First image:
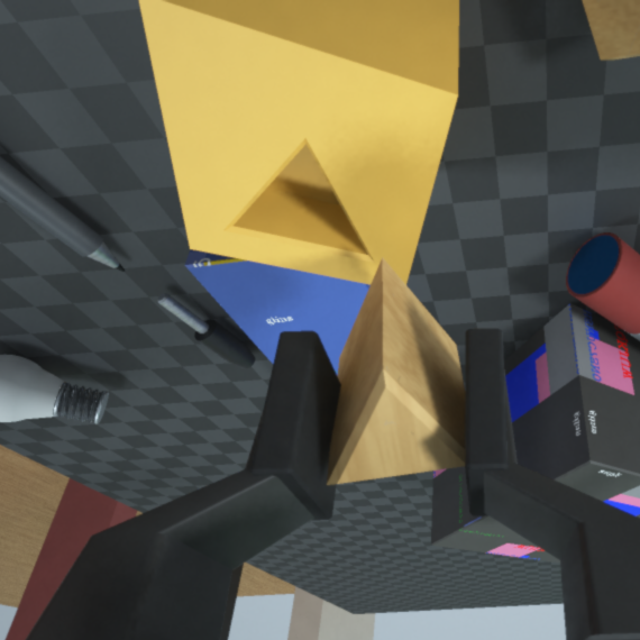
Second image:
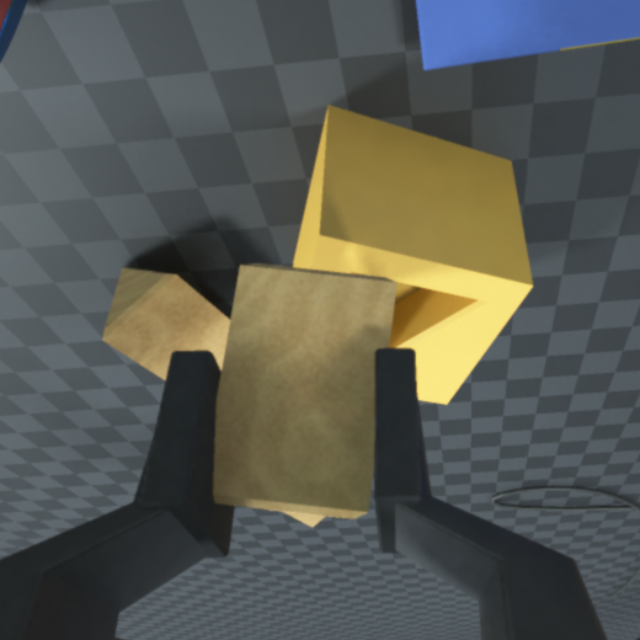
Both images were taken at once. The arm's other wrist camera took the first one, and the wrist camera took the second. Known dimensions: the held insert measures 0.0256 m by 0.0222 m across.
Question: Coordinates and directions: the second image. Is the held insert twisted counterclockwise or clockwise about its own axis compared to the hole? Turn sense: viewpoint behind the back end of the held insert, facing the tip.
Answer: counterclockwise
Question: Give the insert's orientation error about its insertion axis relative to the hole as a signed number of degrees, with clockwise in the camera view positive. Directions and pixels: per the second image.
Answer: -18°
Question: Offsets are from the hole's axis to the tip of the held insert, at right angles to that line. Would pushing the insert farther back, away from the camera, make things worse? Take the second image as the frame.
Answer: No
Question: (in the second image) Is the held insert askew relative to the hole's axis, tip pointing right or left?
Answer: right
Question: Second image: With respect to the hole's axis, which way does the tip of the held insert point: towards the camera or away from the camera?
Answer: towards
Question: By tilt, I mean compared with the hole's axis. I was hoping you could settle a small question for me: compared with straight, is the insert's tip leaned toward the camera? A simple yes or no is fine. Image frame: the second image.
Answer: Yes
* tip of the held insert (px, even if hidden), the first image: (393, 319)
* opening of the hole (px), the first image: (303, 215)
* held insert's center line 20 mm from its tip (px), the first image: (395, 375)
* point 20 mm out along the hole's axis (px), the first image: (285, 295)
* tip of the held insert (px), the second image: (326, 285)
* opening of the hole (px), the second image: (408, 313)
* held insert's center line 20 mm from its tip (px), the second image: (309, 396)
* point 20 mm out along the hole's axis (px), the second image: (411, 392)
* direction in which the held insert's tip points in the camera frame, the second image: [0.11, -0.98, 0.17]
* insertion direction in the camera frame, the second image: [-0.03, -0.87, 0.49]
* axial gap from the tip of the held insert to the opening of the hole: 1.0 cm
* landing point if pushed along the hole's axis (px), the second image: (328, 245)
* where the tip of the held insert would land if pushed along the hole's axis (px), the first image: (396, 284)
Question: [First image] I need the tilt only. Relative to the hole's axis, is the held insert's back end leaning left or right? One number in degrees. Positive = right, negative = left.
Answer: 1
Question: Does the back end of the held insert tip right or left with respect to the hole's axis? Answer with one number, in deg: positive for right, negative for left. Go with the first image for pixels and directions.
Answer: 1
